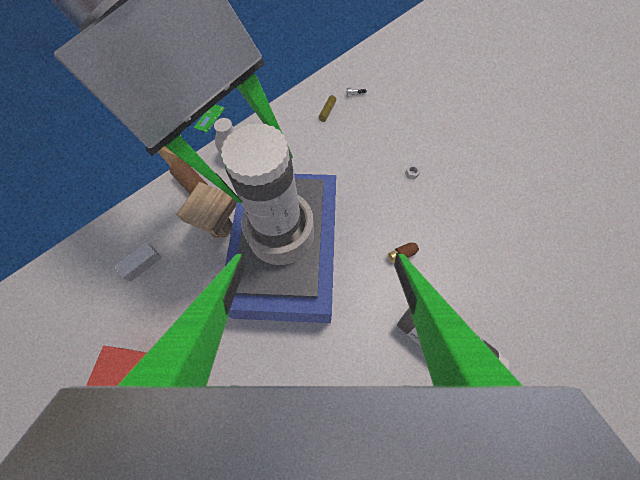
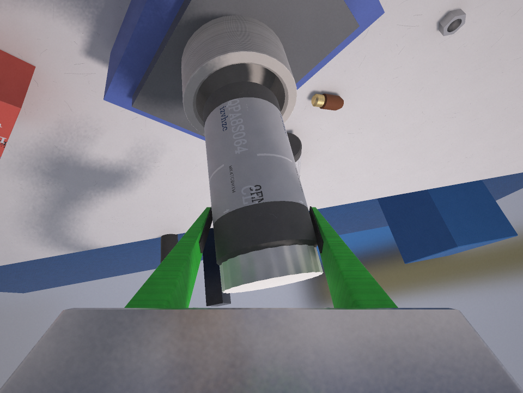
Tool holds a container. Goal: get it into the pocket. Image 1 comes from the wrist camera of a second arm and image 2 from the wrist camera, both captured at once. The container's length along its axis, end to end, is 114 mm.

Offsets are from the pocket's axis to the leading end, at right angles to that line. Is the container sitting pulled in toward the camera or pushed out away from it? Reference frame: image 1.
Pulled in toward the camera, 1.3 mm.
